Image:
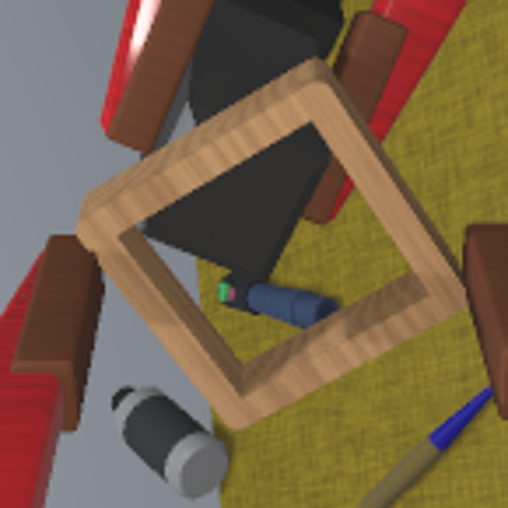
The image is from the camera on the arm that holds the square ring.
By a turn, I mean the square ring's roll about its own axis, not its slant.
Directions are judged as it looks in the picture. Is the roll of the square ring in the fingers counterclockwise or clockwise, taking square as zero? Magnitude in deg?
Counterclockwise, 31°
